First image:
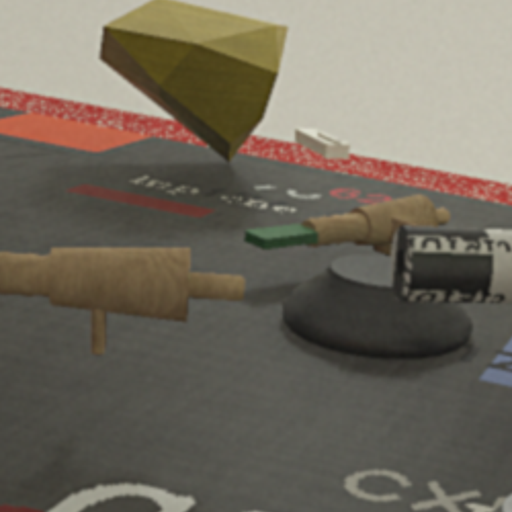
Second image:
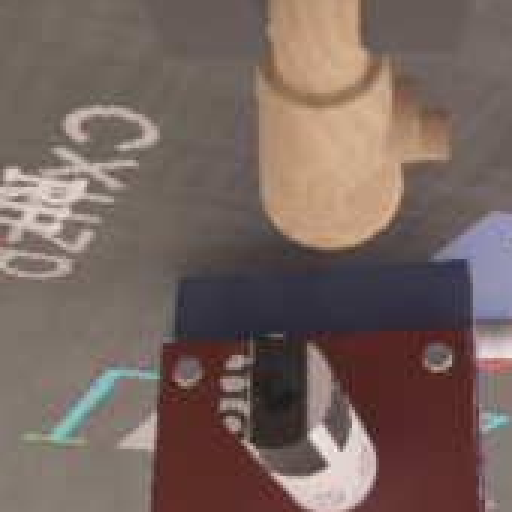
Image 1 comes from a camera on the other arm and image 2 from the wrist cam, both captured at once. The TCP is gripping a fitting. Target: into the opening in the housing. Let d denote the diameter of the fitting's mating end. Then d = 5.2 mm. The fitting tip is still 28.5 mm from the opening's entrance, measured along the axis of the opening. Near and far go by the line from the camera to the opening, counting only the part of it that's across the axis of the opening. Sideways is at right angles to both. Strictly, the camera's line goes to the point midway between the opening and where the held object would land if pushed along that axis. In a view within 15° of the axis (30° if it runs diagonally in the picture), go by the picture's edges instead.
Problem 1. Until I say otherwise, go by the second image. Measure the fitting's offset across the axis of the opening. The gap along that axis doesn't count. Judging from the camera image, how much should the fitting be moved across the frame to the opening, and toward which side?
16 mm toward the left

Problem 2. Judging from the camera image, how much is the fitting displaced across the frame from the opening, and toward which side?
16 mm toward the right

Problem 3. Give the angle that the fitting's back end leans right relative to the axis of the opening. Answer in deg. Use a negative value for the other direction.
7

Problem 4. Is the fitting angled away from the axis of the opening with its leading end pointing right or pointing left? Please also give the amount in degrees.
Left, 7 deg

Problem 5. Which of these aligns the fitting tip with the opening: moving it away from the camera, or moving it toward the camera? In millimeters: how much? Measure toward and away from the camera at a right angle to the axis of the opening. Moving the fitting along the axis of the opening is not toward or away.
Toward, 3 mm

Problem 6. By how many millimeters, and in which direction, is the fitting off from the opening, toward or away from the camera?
3 mm away from the camera
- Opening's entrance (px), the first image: (400, 263)
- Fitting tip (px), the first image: (243, 288)
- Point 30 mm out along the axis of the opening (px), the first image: (248, 258)
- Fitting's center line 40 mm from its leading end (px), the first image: (32, 275)
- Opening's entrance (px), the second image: (275, 390)
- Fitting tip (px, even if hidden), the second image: (334, 224)
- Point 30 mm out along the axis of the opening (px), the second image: (218, 312)
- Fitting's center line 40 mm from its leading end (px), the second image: (320, 30)
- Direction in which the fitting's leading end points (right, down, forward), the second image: [0.03, 0.51, 0.86]
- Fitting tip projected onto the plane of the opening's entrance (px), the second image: (368, 309)
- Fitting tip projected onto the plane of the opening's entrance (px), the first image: (380, 291)
